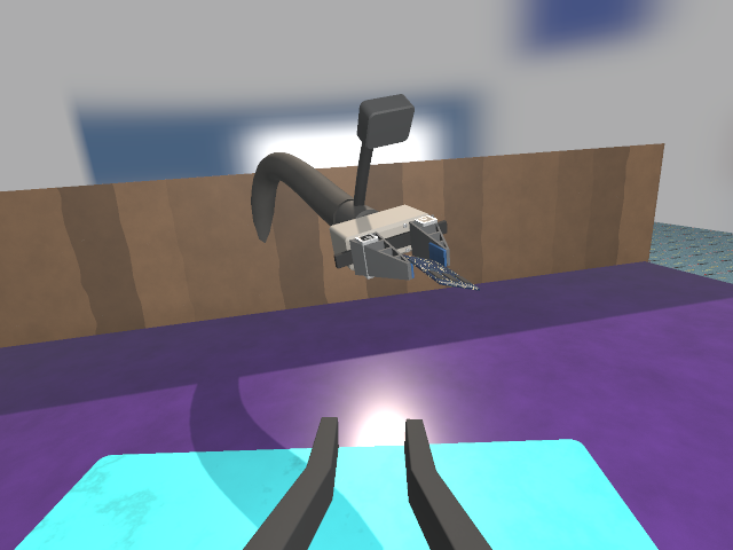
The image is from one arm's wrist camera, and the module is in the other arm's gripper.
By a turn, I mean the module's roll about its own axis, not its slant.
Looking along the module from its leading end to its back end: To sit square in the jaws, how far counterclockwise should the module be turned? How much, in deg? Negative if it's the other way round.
27
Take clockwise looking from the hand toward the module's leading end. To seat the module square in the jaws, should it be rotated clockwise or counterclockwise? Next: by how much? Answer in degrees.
27 degrees clockwise
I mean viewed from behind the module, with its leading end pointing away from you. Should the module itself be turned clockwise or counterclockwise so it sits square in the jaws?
Clockwise
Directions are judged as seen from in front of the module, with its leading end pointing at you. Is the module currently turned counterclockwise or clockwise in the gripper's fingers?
Clockwise
